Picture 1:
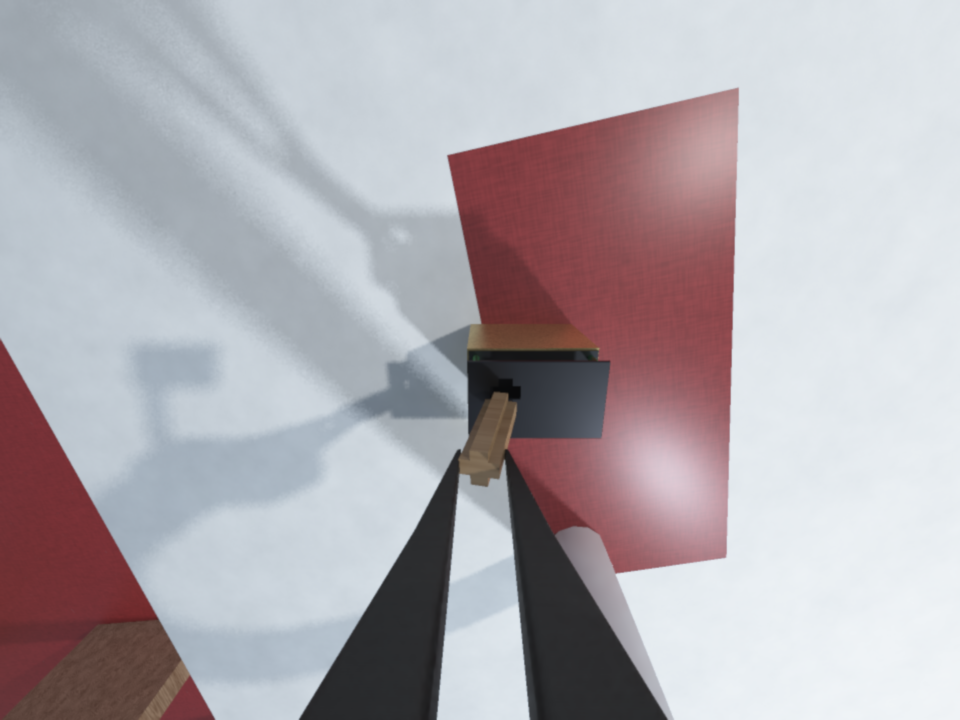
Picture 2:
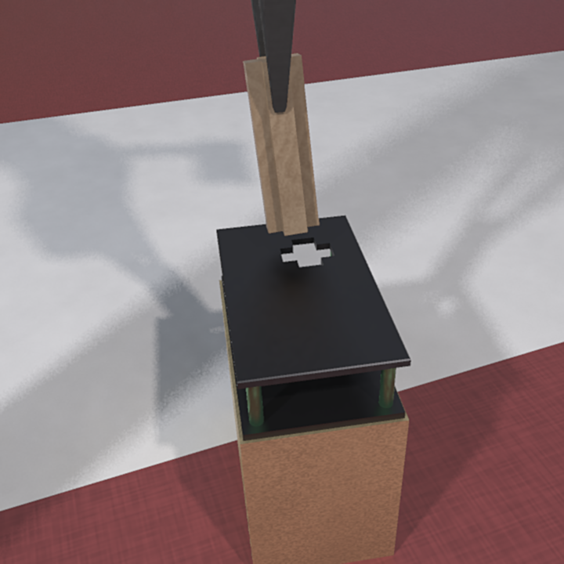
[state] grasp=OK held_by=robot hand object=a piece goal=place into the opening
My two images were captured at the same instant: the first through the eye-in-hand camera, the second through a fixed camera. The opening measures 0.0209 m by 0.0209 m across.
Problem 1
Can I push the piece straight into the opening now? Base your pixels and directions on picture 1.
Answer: Not yet. Swing the piece's rear end 13 degrees right, pivoting on its tip. Shift the piece 4 mm right and 5 mm toward the camera. Then push it straight in.
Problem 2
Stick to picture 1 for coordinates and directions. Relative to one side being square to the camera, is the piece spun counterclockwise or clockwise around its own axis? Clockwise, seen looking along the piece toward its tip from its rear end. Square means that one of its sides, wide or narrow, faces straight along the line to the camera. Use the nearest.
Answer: counterclockwise
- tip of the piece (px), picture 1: (500, 406)
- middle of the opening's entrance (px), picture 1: (505, 392)
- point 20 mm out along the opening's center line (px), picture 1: (507, 405)
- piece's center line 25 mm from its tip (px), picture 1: (493, 426)
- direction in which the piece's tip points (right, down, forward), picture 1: [0.22, -0.36, 0.91]
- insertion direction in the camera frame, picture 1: [0.01, -0.32, 0.95]
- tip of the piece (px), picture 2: (292, 225)
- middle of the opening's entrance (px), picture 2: (306, 252)
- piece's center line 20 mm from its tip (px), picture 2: (286, 177)
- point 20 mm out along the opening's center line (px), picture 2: (306, 209)
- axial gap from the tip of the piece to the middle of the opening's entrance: 11 mm
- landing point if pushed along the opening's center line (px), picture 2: (293, 248)
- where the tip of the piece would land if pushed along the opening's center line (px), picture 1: (500, 399)
